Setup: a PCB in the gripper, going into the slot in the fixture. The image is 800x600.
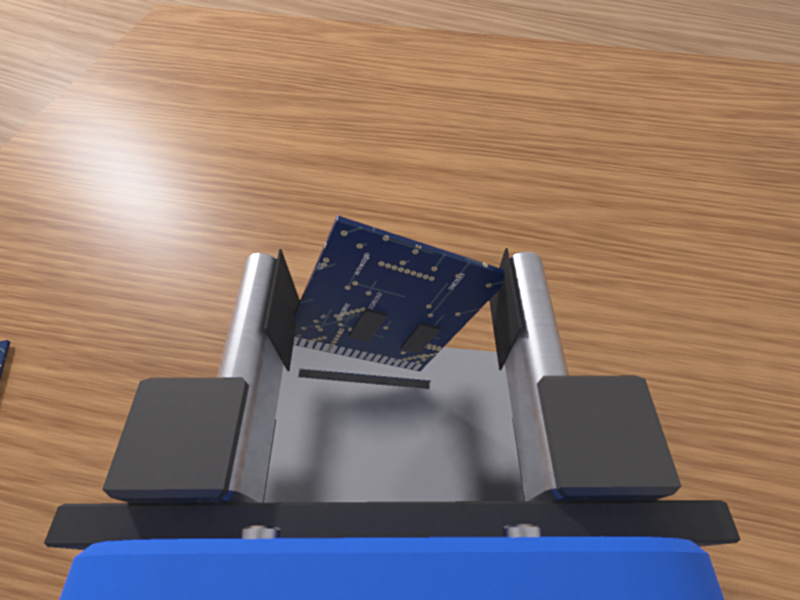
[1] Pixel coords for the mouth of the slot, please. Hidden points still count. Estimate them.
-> [363, 378]
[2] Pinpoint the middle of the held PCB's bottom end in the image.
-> [355, 356]
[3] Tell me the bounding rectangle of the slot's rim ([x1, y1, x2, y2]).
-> [297, 369, 429, 388]
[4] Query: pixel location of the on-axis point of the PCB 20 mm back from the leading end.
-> [384, 313]
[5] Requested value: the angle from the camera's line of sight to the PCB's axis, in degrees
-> 36
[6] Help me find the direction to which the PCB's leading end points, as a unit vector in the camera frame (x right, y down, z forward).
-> [-0.42, 0.58, 0.70]
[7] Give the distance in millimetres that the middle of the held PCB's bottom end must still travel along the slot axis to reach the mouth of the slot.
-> 16 mm
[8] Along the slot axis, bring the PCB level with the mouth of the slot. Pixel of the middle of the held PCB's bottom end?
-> [359, 378]
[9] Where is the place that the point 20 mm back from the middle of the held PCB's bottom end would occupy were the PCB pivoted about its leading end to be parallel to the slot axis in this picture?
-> [347, 317]
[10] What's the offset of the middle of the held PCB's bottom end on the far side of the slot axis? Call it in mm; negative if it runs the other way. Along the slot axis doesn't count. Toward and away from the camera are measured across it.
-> 0
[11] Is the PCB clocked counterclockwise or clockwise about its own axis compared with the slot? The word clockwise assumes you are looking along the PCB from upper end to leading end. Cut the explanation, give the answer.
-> Counterclockwise
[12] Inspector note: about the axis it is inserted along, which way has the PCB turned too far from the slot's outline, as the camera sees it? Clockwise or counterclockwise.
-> counterclockwise
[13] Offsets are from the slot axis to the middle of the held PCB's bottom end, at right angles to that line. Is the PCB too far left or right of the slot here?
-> left
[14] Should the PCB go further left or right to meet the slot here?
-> right
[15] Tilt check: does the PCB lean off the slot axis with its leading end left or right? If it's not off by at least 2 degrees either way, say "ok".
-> Left
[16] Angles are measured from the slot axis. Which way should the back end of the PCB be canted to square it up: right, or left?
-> It should be canted left.
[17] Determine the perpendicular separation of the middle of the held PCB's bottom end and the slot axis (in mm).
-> 1
